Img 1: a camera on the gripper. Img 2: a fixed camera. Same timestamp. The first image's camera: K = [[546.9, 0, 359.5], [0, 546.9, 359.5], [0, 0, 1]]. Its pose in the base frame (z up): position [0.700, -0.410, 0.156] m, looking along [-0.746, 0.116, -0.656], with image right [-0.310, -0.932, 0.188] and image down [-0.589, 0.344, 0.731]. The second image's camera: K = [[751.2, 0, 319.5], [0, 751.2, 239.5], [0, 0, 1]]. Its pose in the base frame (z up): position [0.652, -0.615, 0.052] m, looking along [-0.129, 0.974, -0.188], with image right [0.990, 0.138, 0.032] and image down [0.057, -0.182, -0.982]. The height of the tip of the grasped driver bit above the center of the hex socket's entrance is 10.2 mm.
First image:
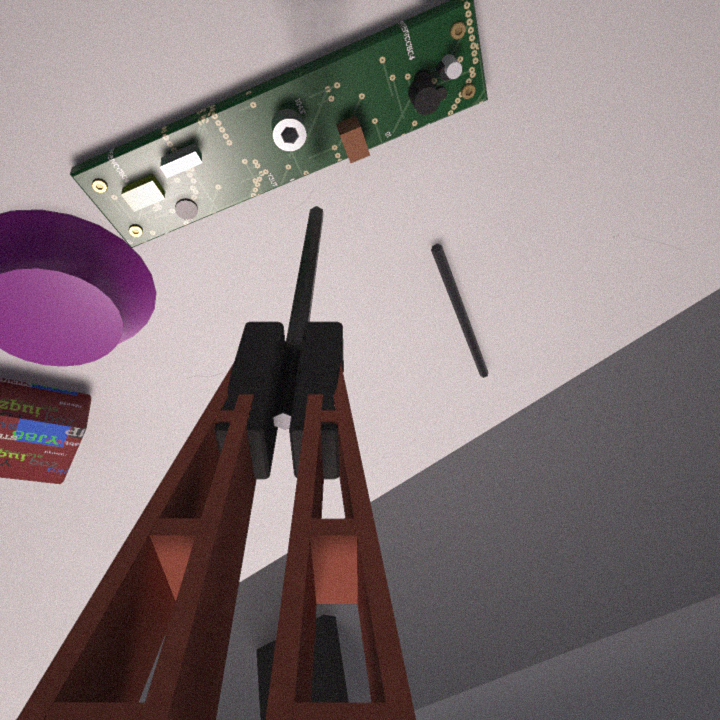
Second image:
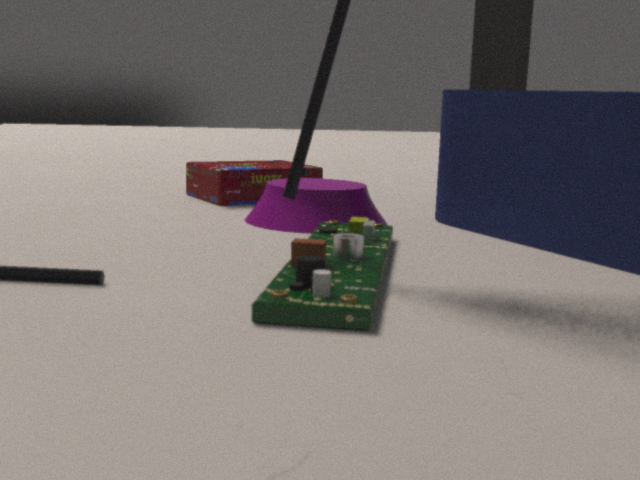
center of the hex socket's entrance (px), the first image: (289, 135)
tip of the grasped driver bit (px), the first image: (316, 212)
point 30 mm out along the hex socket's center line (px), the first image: (303, 194)
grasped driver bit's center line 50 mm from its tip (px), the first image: (301, 307)
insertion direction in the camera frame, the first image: [-0.19, -0.73, 0.66]
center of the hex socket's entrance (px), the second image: (348, 236)
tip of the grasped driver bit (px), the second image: (288, 198)
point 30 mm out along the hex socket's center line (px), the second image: (352, 134)
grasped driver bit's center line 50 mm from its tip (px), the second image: (334, 33)
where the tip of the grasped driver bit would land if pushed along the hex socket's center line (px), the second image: (287, 231)
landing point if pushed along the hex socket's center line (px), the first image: (312, 193)
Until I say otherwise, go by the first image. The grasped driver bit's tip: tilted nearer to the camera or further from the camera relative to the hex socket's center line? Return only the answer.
further
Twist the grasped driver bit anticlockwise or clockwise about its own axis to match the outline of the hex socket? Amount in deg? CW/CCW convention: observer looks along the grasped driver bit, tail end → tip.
anticlockwise, 19°
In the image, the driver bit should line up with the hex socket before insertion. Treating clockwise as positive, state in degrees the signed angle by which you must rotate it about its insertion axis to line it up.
-19°
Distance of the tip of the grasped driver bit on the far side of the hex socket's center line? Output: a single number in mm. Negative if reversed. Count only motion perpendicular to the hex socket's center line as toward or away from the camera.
18.5
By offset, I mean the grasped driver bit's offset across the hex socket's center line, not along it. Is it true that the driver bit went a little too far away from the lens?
Yes
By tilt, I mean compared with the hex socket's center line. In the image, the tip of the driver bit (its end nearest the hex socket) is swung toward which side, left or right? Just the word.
right
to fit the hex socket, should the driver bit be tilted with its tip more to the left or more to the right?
left
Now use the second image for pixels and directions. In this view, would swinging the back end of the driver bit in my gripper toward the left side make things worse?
No
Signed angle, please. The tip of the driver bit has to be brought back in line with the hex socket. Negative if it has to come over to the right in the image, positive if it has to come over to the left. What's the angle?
-14°
